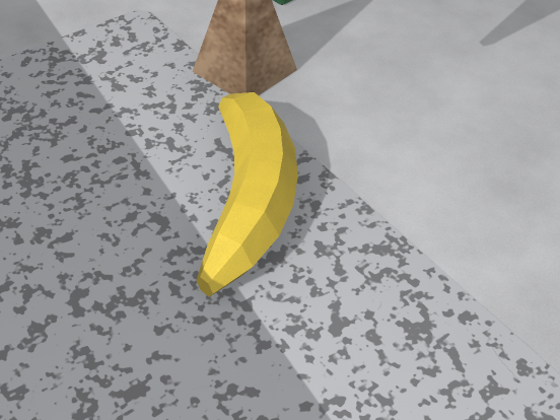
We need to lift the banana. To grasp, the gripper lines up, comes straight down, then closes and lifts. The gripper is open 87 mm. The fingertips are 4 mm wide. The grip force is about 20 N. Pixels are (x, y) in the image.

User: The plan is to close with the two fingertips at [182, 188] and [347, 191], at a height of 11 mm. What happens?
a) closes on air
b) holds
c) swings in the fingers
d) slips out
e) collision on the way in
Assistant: b
